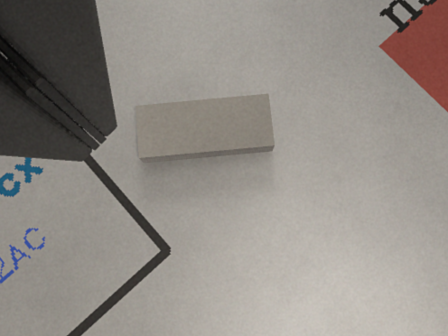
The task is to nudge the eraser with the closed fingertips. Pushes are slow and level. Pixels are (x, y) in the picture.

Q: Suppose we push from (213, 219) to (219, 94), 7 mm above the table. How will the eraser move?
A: It slides, and turns counterclockwise by about 45° (seen from above).
